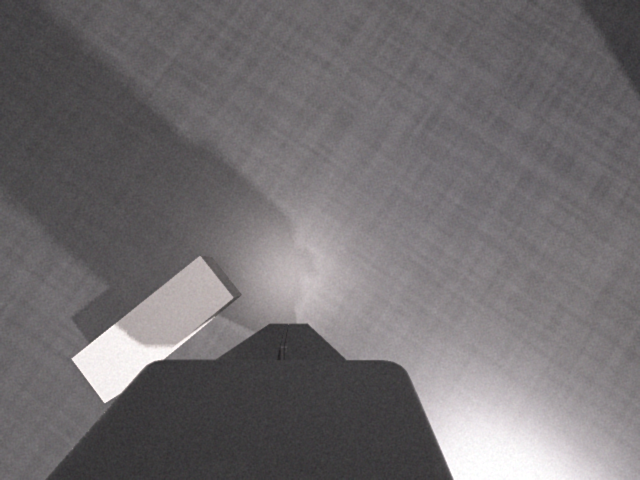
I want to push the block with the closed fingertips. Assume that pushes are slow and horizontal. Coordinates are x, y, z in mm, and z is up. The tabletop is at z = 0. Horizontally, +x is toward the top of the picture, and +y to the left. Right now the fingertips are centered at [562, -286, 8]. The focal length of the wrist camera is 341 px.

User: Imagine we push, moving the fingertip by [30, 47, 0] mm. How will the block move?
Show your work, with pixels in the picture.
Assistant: The push goes from [289, 336] to [193, 274].
In the picture, it goes mostly left.
The center of mass is at [162, 324].
The push's line passes above the center of mass.
Pushing left, above the center of mass, turns it counterclockwise.
Answer: It slides, and turns counterclockwise by about 40° (seen from above).
